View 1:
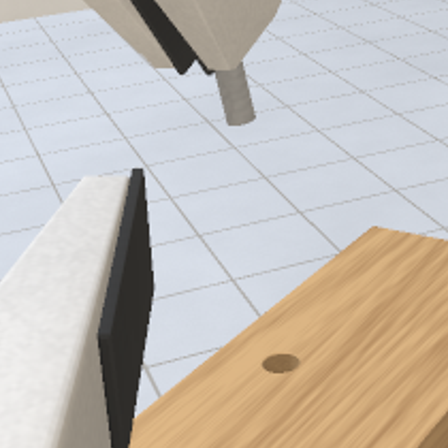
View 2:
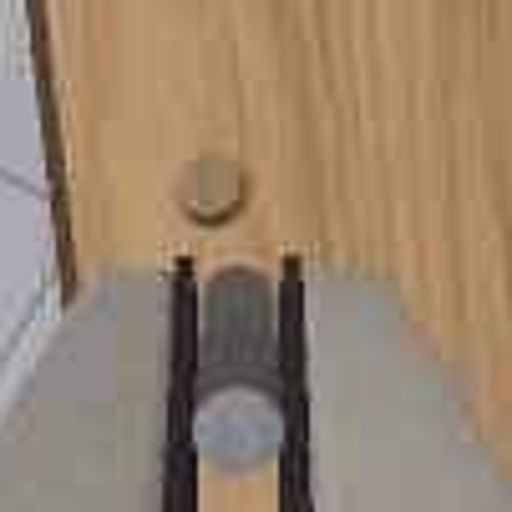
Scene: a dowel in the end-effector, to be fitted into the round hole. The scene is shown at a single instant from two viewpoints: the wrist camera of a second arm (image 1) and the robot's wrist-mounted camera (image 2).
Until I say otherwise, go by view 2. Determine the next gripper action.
Swing the dowel's back end 6 deg right and 5 deg up in the image, pivoting on its tip. Move the dowel 3 mm right and 1 mm up in the image. Then guide it straight in.

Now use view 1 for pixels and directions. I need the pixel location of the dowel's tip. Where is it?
x=241, y=120

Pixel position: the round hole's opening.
x=281, y=362

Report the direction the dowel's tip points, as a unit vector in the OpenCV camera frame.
[0.21, 0.94, 0.28]

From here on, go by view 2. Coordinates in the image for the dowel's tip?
x=238, y=300

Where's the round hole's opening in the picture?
x=213, y=191

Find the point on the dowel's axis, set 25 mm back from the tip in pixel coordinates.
x=238, y=416

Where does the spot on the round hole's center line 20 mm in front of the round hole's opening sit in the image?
x=237, y=223

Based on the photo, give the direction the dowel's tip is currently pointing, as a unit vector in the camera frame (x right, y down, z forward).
[0.00, -0.16, 0.99]

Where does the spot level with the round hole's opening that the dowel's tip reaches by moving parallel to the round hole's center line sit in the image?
x=182, y=206

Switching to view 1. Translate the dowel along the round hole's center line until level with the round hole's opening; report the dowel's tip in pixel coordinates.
x=264, y=361

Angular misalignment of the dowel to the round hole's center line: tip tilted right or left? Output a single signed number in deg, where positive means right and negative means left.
8
